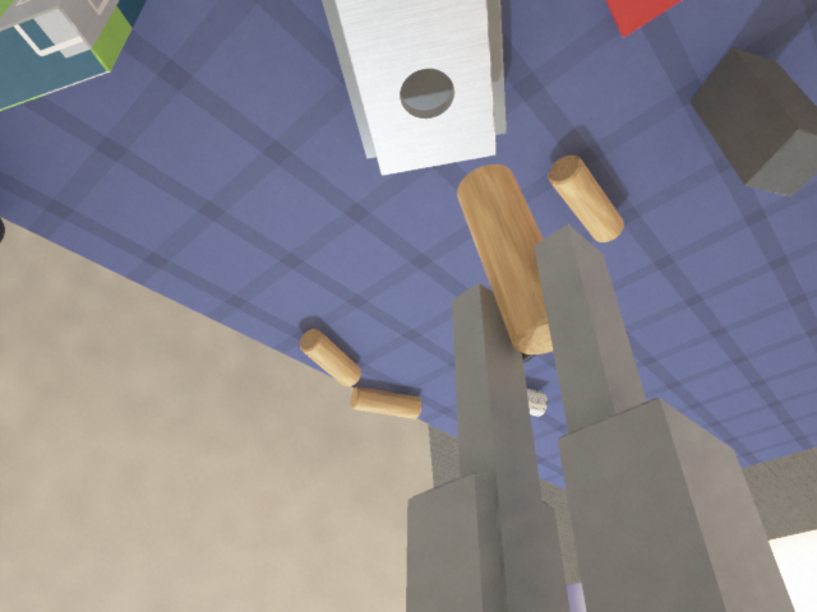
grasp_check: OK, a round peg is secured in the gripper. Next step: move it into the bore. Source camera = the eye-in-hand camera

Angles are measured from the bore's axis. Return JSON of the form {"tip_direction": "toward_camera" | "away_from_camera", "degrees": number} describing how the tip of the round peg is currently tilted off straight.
{"tip_direction": "toward_camera", "degrees": 6}

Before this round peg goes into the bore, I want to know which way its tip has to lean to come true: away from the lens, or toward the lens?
Away from the lens

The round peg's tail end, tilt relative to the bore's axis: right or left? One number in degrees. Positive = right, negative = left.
8

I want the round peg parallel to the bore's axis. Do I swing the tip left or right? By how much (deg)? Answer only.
right, 8°
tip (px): (484, 184)
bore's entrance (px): (427, 94)
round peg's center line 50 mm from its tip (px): (539, 316)
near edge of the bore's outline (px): (421, 69)
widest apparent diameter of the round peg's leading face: 52 px
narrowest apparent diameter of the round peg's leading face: 34 px
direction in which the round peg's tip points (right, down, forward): [-0.21, -0.81, 0.55]
